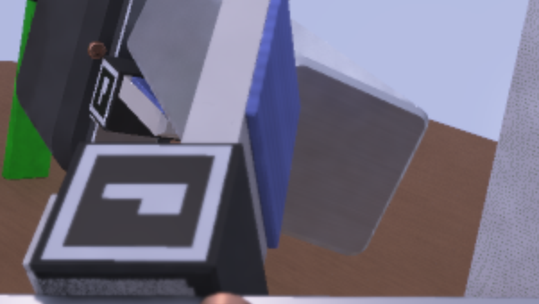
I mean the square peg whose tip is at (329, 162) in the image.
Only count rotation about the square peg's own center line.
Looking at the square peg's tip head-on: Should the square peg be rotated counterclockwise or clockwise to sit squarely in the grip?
counterclockwise
